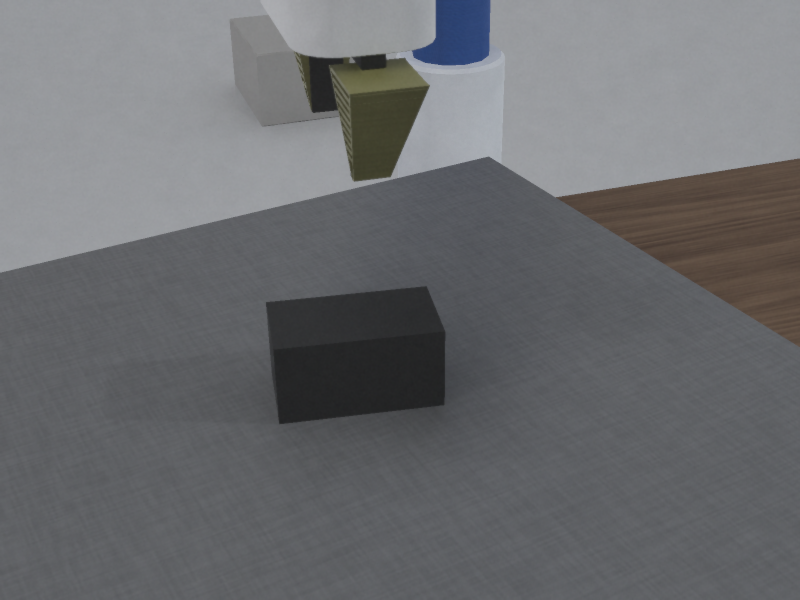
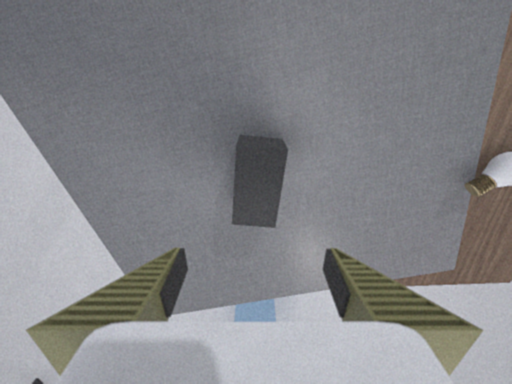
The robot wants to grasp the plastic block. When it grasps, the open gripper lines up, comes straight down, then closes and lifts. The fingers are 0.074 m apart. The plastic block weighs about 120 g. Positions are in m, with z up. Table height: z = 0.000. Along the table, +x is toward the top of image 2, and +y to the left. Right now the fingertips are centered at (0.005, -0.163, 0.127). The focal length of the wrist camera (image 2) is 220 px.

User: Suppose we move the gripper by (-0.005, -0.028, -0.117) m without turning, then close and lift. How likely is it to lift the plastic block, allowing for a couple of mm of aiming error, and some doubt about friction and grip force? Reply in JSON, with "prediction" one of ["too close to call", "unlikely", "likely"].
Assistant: {"prediction": "unlikely"}
